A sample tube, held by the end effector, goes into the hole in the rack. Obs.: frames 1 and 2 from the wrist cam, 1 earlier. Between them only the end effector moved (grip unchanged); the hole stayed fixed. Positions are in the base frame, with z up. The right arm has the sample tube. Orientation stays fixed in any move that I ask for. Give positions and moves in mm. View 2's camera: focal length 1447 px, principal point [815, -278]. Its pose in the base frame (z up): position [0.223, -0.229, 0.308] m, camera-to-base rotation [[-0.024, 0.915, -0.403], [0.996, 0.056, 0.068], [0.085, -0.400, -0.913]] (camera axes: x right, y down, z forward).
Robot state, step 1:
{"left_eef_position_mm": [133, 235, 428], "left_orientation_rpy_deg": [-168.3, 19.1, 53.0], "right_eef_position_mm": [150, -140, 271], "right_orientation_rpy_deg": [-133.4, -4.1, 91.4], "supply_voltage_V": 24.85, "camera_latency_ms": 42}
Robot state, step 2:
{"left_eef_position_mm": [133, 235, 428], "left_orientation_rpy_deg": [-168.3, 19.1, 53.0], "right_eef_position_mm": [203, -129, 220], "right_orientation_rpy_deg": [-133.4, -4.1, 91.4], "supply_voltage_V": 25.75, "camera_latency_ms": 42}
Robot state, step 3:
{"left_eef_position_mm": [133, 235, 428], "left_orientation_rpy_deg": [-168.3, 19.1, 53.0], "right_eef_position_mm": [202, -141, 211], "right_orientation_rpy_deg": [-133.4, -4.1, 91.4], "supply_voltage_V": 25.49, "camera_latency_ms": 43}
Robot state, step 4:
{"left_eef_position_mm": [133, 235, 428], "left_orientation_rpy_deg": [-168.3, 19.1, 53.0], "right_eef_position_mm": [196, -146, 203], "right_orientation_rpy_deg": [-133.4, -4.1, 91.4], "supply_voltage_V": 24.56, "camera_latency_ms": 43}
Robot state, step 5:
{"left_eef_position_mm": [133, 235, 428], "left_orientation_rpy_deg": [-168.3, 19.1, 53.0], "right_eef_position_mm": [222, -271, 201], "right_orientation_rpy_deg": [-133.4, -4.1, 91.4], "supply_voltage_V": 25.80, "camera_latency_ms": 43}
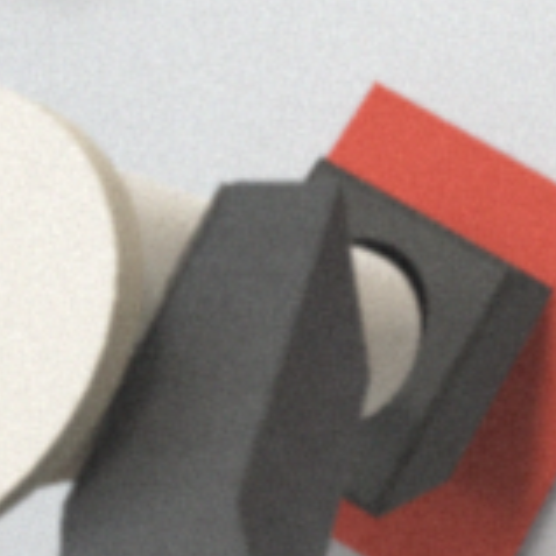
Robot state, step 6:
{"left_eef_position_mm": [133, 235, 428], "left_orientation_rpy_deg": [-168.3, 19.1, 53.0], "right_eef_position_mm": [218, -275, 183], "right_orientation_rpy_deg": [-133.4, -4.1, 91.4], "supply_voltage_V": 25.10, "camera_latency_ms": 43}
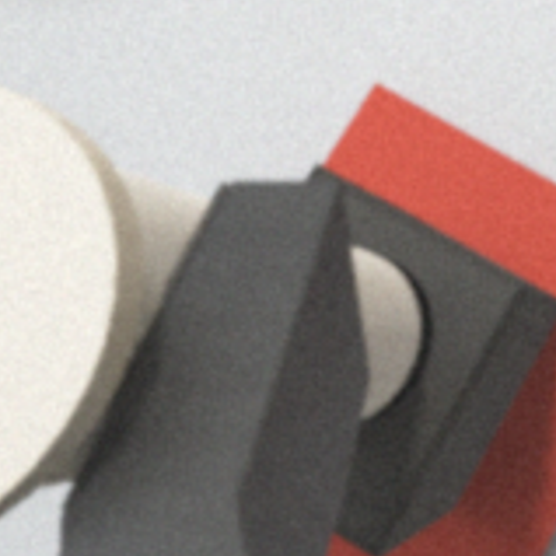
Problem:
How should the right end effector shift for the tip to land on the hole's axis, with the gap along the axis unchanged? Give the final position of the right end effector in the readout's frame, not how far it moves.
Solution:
[218, -275, 183]
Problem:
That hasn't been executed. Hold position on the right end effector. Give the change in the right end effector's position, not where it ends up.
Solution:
[0, 0, 0]
